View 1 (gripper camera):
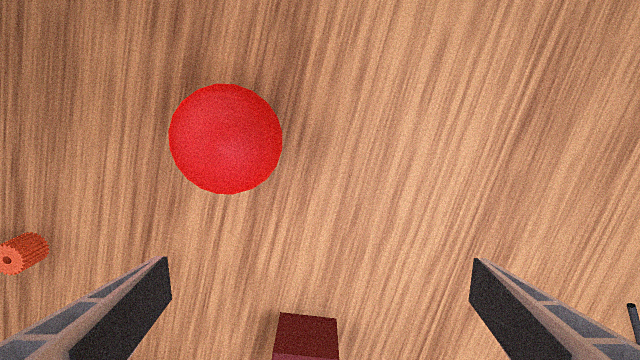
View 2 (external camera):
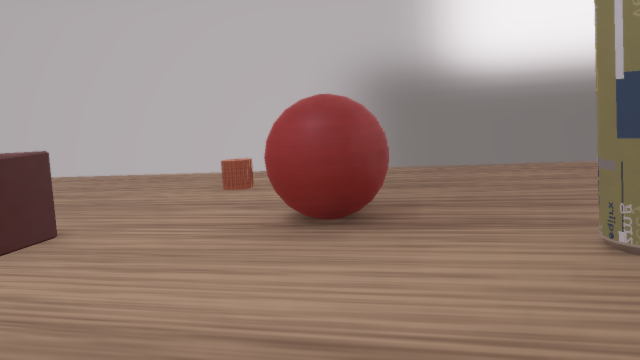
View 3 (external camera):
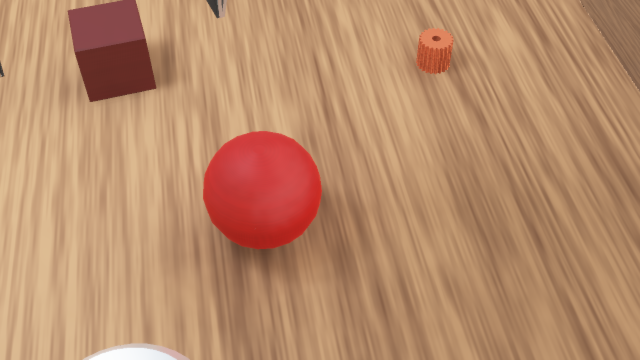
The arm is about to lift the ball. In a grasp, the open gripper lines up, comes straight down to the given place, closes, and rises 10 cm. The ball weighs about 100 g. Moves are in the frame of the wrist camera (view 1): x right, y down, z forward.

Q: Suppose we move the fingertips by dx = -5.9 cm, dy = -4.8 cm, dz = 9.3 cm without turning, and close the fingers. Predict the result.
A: It's held firmly, and lifts cleanly.
